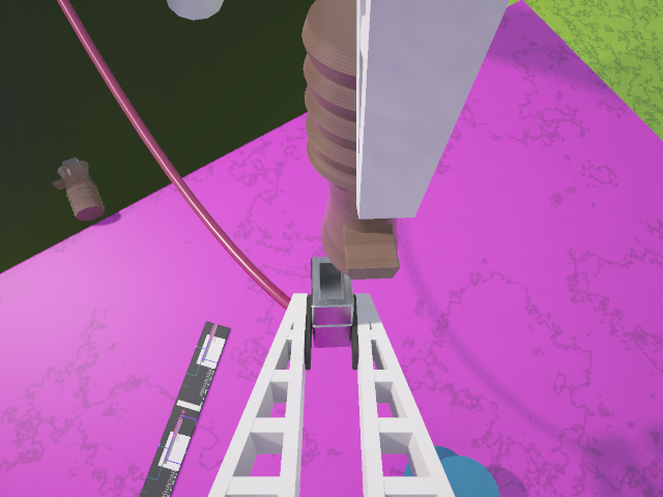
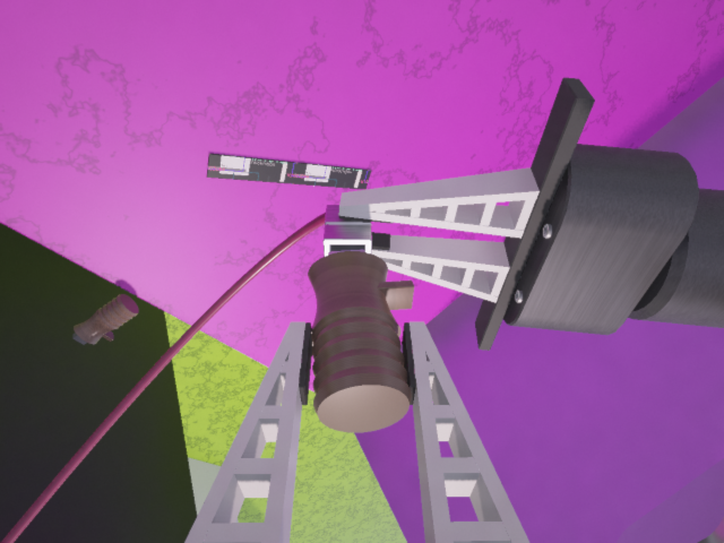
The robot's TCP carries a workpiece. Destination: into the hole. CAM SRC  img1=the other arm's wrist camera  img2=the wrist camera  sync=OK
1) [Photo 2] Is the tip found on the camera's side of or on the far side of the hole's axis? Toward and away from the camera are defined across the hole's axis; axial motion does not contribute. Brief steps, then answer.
Photo 2: tip at [346, 256], hole at [347, 251]
Photo 1: tip at [357, 252], hole at [331, 279]
Let g be the gap along the axis, d the offset away from photo 2's camera, and s the offset to the right in photo 2
s ≈ -0.4 mm
In photo 2 it looks 1.9 mm out along the axis: 0.65 g + 0.76 d = 1.9
In photo 1 it looks 6.9 mm across the axis (right is positive): -1.0 d + 0.02 s = 6.9
Solving: g = 11.0 mm, d = -6.9 mm
Answer: camera's side

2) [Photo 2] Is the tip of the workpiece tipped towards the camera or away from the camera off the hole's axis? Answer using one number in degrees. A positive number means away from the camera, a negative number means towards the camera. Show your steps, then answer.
If it were straight, the workpiece would be seen about 41° from end-on
It's seen about 41° from end-on
Its rear end leans 41 - 41 = 0°
Answer: 0

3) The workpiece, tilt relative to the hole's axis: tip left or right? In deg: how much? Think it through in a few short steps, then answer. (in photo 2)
Tip at [346, 256]
50 mm back along its center line: [359, 376]
If it were straight, that would be at [343, 377]
The difference has a component of 16.7 px right
At about 3.66 px/mm, that's 16.7 / 3.66 = 4.6 mm
Its rear end leans asin(4.6 / 50) = 5° that way, so its tip points left
Answer: 5° left

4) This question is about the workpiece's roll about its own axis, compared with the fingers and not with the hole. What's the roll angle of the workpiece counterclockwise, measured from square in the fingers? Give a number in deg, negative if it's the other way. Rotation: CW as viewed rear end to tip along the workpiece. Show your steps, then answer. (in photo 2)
Across its tip, its midline runs from [329, 257] to [363, 255]
Square in the fingers, that would run from [329, 257] to [363, 255]
So it's rolled about 0°
Answer: 0
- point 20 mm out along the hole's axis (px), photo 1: [331, 230]
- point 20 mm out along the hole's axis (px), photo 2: [346, 288]
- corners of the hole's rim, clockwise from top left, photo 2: [330, 244], [365, 245], [364, 258], [330, 257]
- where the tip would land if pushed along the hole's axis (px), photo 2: [346, 237]
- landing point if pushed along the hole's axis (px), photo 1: [355, 278]

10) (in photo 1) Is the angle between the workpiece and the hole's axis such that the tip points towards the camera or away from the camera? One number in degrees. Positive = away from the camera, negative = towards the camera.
5
